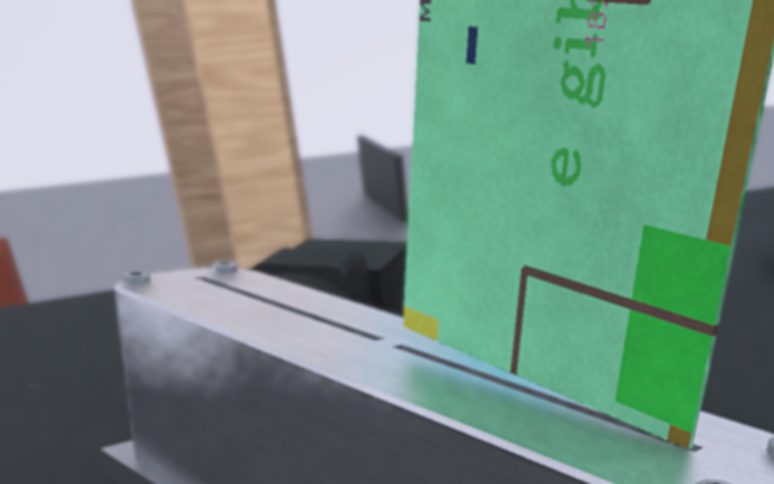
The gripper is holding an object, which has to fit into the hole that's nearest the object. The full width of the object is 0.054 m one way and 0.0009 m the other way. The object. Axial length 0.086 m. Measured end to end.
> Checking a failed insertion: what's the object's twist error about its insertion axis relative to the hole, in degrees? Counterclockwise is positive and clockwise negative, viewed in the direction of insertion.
-2°

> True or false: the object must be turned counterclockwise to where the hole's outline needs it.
True

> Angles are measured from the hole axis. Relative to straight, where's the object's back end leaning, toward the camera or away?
It's leaning toward the camera.

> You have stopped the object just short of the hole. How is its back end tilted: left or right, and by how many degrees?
Right, 2°
